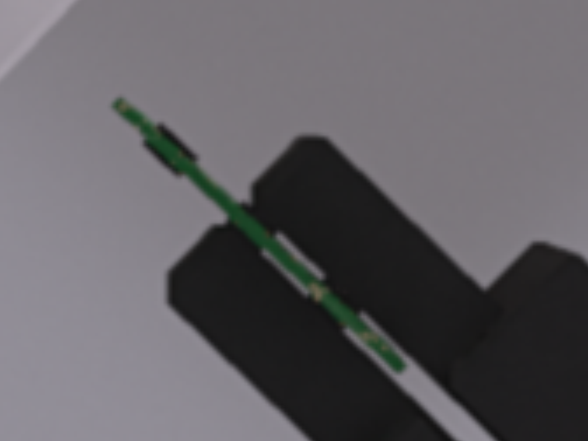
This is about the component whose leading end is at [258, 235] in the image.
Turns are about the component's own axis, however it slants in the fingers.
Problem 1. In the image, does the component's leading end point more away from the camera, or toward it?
toward
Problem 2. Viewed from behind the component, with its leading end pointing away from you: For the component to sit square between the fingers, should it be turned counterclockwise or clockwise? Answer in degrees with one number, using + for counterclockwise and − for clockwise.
0.9
